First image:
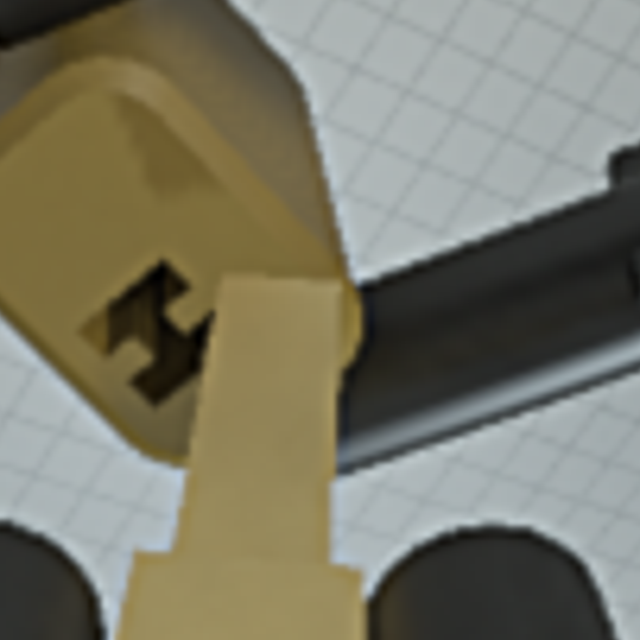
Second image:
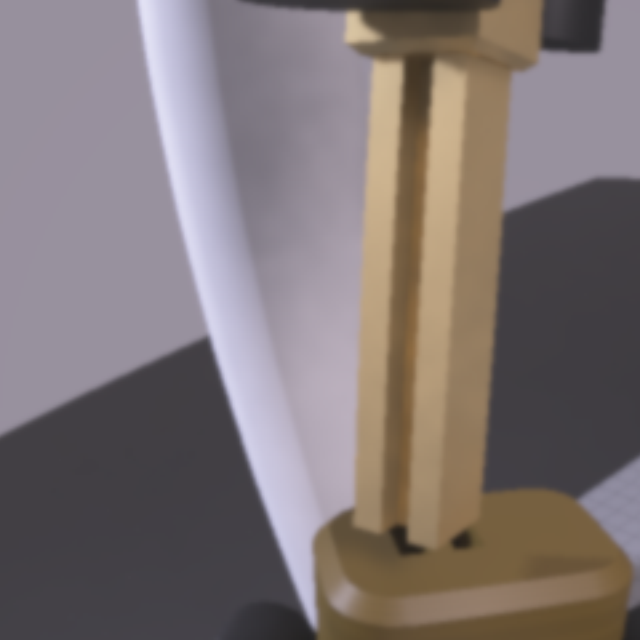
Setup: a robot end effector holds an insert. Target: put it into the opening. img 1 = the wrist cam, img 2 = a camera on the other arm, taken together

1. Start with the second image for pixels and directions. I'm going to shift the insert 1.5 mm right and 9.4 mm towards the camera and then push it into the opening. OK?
Not yet. That move goes the wrong way. Tilt the insert's back end 5.6° towards the camera, pivoting on its tip. Twist it 44.2° counterclockwise, as seen from its back end. Shift the insert 1.5 mm right and 9.4 mm away from the camera. Then slide it straight in.

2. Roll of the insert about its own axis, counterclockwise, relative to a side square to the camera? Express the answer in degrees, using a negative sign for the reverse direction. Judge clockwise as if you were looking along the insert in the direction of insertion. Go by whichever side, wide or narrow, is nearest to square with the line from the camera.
-28.6

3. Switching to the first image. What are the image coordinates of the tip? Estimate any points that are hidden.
(277, 332)

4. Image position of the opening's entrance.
(159, 334)

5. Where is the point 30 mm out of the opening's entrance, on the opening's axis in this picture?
(157, 511)

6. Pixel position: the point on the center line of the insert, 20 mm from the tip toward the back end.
(264, 453)

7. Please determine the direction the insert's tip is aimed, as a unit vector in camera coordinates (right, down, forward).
[0.06, -0.27, 0.96]

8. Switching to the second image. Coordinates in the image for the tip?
(417, 521)

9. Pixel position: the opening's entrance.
(431, 529)

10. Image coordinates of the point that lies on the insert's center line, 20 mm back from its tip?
(428, 319)

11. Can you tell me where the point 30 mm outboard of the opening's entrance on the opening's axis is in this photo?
(442, 262)

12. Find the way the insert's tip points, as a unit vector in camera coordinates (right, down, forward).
[-0.06, 0.96, 0.29]

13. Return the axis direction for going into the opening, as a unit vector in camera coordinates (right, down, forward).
[-0.04, 0.92, 0.38]

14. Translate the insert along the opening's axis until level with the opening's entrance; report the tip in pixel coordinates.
(416, 575)

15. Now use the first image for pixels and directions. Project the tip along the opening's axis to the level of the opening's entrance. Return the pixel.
(273, 302)

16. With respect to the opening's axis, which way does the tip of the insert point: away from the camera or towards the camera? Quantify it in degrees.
1.0° towards
